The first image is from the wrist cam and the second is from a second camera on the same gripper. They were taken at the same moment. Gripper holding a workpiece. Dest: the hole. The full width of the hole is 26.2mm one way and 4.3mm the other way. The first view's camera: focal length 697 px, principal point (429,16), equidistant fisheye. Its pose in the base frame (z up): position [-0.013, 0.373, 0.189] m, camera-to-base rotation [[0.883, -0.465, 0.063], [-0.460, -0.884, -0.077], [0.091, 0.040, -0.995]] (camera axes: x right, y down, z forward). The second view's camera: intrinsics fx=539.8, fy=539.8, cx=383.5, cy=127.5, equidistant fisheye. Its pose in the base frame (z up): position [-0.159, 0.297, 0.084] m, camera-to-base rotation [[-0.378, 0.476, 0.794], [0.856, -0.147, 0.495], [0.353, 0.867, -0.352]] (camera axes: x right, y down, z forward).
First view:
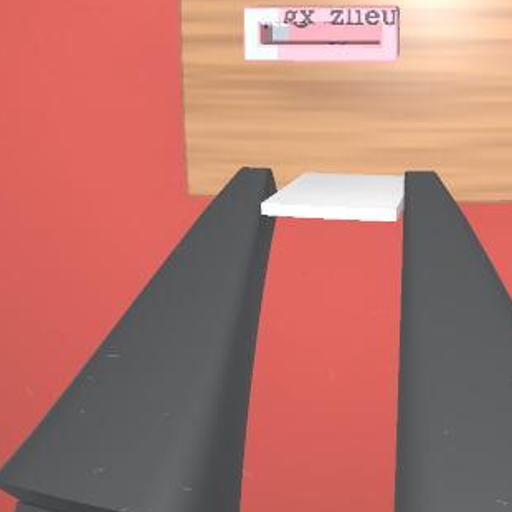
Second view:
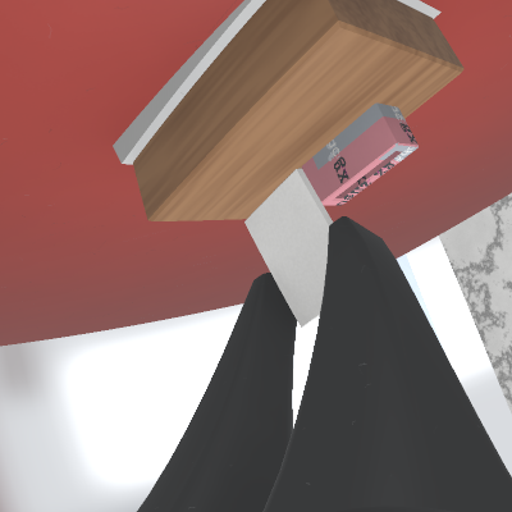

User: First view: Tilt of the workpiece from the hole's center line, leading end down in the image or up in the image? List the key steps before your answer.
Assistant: Leading end at (359,179)
30 mm back along its center line: (329,210)
If it were straight, that would be at (342,224)
The difference has a component of 13.2 px up in the image
At about 5.32 px/mm, that's 13.2 / 5.32 = 2.5 mm
Its rear end leans asin(2.5 / 30) = 5° that way, so its leading end points down in the image
Final answer: down

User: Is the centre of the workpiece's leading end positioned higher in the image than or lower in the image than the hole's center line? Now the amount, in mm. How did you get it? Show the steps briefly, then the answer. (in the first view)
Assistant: Leading end at (359,179), hole at (318,34)
Gap along the axis ≈ 1.1 mm
Pushed straight in, it lands at (359,177)
Its miss has a component of 143.2 px down in the image
Scale that way ≈ 4.56 px/mm
Offset = 143.2 / 4.56 = 31.4 mm
Final answer: lower, 31.4 mm

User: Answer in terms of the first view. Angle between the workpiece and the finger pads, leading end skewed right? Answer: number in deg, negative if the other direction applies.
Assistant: 4

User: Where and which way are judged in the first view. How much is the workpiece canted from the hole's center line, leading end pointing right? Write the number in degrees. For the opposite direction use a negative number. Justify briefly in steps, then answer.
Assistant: Leading end at (359,179)
30 mm back along its center line: (329,210)
If it were straight, that would be at (342,224)
The difference has a component of 12.5 px left
At about 5.63 px/mm, that's 12.5 / 5.63 = 2.2 mm
Its rear end leans asin(2.2 / 30) = 4° that way, so its leading end points right
Final answer: 4

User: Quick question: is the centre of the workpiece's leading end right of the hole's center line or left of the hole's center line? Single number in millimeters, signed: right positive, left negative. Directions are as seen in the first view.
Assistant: 8.4

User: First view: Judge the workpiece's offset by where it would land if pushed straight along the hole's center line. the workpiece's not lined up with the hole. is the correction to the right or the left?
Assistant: to the left
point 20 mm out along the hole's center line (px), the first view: (301,41)
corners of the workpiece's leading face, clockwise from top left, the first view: (305,172), (414,175), (414,185), (305,181)
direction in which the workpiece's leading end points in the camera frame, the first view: [0.07, 0.04, 1.00]
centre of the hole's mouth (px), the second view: (367,177)
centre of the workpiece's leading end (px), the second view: (271,195)
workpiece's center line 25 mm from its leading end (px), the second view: (318,281)
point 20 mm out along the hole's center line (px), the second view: (397,238)
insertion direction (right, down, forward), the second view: [-0.42, -0.82, 0.39]
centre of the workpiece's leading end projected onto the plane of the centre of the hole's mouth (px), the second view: (270,192)

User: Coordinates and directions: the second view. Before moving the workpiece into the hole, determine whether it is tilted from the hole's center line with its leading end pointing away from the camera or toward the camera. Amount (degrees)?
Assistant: toward, 1 degree
